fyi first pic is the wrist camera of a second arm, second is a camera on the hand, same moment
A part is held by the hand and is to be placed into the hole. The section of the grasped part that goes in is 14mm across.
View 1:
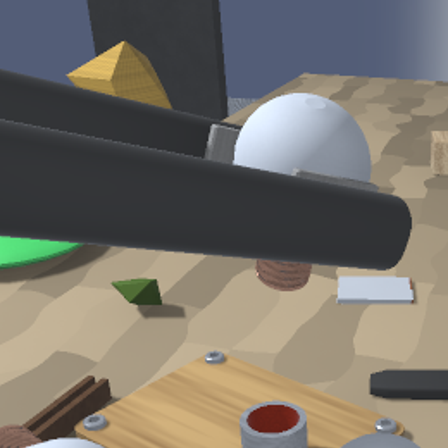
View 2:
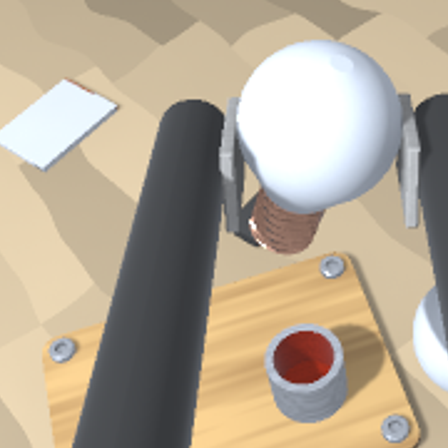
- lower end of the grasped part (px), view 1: (282, 274)
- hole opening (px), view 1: (273, 418)
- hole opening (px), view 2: (303, 357)
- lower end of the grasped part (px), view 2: (281, 229)
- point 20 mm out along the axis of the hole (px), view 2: (293, 309)
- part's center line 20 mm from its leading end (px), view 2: (304, 165)
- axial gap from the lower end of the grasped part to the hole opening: 41.6 mm
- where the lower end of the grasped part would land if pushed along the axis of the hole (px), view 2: (303, 337)
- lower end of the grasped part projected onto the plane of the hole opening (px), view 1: (289, 412)
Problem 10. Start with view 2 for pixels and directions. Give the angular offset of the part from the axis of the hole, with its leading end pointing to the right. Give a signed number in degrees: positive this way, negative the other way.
-20
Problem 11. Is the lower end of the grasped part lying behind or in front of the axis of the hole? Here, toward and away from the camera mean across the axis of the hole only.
behind
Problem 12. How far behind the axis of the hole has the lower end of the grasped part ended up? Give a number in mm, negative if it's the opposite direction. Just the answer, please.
5.2
